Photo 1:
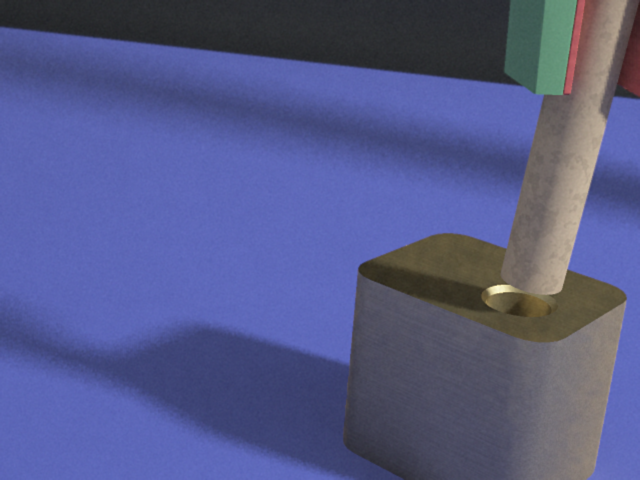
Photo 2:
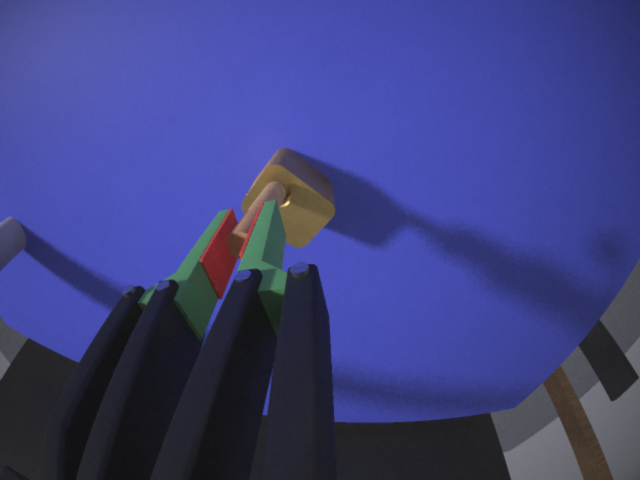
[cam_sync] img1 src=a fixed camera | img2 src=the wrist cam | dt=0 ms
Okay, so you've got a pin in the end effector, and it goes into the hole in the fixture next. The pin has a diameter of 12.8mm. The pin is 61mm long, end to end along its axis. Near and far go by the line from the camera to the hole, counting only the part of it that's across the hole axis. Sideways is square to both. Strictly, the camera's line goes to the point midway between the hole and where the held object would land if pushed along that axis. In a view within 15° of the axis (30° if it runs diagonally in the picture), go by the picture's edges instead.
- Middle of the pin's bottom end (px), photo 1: (531, 280)
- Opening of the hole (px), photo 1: (519, 300)
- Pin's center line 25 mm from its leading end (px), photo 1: (560, 166)
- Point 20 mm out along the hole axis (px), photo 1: (532, 212)
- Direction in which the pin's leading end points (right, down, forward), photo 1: [-0.15, 0.91, 0.39]
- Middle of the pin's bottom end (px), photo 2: (275, 191)
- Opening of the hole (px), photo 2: (278, 195)
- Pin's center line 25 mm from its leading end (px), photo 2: (264, 209)
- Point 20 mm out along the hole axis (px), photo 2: (274, 209)
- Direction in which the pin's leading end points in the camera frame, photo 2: [0.09, -0.50, 0.86]
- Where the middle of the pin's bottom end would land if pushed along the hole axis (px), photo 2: (277, 187)
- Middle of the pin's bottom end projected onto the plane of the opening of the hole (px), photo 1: (526, 310)
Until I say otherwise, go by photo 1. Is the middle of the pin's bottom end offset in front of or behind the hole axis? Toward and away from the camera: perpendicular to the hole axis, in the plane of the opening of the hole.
In front
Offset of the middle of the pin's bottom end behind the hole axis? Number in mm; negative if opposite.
-4.8
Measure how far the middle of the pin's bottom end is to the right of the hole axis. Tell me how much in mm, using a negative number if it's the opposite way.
1.8
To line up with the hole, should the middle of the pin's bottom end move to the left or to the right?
Left
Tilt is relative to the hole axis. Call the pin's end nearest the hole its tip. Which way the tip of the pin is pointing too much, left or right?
It points too much to the left.
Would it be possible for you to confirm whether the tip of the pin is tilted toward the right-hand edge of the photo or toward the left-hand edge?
It is tilted toward the left-hand edge.
